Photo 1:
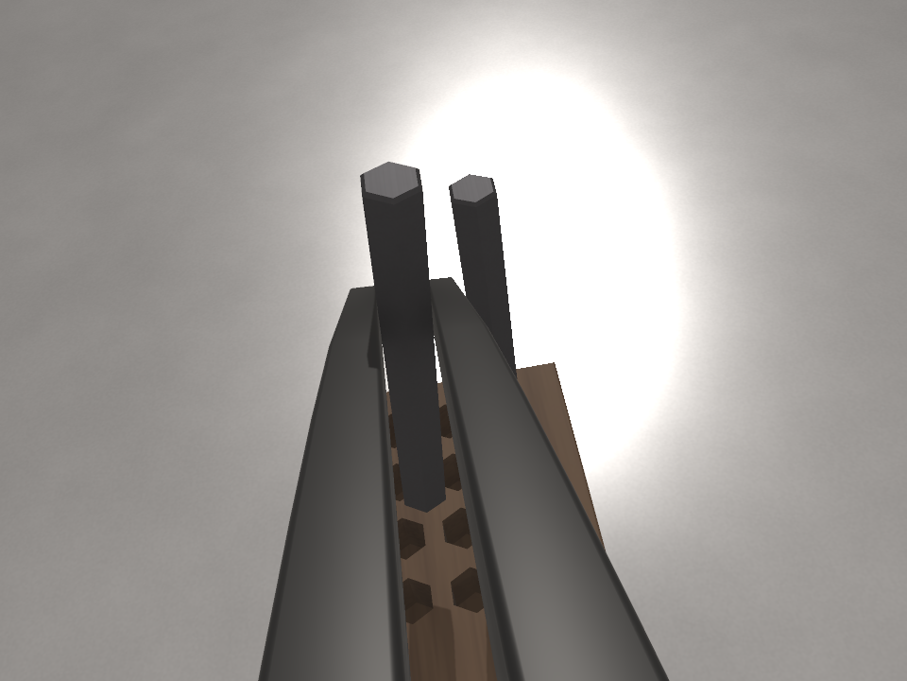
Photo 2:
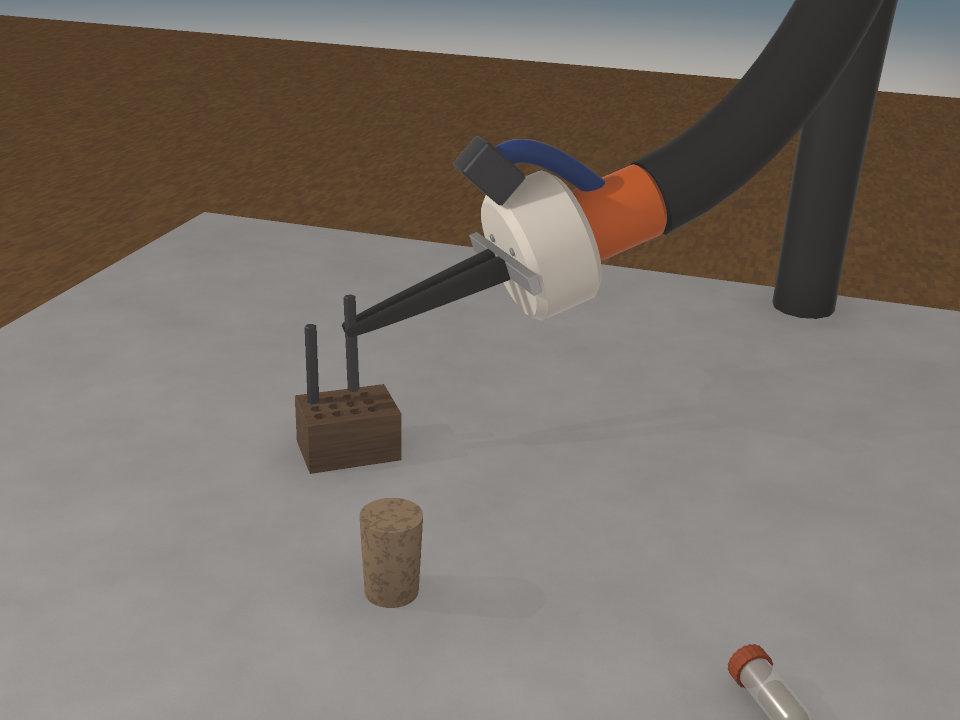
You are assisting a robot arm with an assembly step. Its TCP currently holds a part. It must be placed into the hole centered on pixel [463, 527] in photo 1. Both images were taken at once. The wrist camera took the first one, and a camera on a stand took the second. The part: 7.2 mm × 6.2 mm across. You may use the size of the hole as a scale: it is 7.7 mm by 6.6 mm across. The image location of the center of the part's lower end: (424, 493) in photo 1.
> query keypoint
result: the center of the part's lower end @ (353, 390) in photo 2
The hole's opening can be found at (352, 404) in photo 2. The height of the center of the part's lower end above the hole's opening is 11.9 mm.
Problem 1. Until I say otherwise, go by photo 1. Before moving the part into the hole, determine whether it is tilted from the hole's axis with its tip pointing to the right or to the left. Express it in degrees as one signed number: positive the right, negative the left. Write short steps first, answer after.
Tip at (424, 493)
50 mm back along its center line: (397, 244)
If it were straight, that would be at (358, 250)
The difference has a component of 39.5 px to the right
At about 9.12 px/mm, that's 39.5 / 9.12 = 4.3 mm
Its top leans asin(4.3 / 50) = 5° that way, so its tip points to the left
=> -5
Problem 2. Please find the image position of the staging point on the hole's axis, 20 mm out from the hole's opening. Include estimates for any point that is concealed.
(448, 457)
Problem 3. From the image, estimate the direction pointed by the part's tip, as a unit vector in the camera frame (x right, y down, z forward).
[0.03, 0.67, 0.74]
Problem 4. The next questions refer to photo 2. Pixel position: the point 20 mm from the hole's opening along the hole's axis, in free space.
(351, 374)
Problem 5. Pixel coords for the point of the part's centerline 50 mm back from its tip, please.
(350, 310)
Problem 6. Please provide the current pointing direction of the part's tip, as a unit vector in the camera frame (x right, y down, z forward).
[0.00, 0.94, 0.35]
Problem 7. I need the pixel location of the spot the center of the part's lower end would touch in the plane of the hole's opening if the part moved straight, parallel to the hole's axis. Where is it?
(353, 407)
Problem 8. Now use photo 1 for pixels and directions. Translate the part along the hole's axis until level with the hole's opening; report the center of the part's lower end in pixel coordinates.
(435, 533)
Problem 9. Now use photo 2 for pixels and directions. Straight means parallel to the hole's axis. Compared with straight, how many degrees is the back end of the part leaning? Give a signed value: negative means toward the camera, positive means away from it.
+5°
